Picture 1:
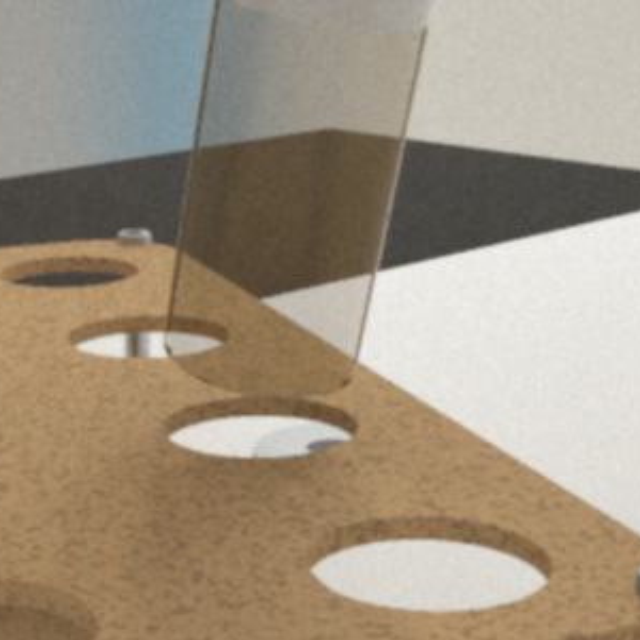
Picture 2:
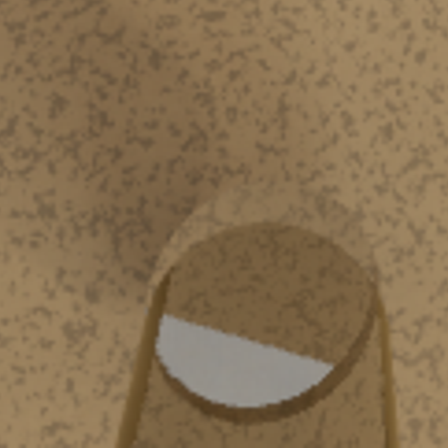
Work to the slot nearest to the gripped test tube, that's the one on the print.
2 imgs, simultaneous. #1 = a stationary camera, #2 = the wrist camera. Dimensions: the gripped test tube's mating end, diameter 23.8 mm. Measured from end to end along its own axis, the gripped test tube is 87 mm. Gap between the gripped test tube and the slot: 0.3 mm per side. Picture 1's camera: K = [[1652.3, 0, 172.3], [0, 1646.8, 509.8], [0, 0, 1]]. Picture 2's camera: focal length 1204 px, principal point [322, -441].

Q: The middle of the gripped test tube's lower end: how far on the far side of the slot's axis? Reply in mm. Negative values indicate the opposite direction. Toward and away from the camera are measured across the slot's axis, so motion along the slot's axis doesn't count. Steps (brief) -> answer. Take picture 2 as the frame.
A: Picture 2: tip at [267, 339], slot at [264, 301]
Picture 1: tip at [258, 362], slot at [259, 425]
Let g be the gap along the axis, d the offset away from picture 2's camera, and s the offset to the right in picture 2
s ≈ -0.7 mm
In picture 2 it looks 3.1 mm out along the axis: 0.5 g + 0.87 d = 3.1
In picture 1 it looks 7.7 mm out along the axis: 0.95 g + 0.26 d + 0.17 s = 7.7
Solving: g = 8.6 mm, d = -1.4 mm
=> -1.4
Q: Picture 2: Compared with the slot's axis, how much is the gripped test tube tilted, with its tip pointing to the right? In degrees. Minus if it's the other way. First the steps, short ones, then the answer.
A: Tip at [267, 339]
10 mm back along its center line: [261, 413]
If it were straight, that would be at [283, 405]
The difference has a component of 23.5 px to the left
At about 11.69 px/mm, that's 23.5 / 11.69 = 2.0 mm
Its back end leans asin(2.0 / 10) = 12° that way, so its tip points to the right
=> +12
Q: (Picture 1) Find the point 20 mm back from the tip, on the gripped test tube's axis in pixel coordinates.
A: [286, 205]
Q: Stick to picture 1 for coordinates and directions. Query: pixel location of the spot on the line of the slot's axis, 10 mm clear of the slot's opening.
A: [259, 347]
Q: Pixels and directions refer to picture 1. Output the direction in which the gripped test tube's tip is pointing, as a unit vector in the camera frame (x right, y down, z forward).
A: [-0.14, 0.88, 0.46]
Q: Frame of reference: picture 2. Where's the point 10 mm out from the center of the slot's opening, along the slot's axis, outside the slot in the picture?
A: [279, 359]
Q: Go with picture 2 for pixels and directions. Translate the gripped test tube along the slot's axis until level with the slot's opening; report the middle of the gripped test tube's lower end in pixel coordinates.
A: [255, 290]
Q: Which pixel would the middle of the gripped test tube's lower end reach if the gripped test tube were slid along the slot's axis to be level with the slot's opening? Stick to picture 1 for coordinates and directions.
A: [258, 429]
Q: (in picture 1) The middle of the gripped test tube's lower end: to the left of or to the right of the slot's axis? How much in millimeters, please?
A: Left, 0.2 mm
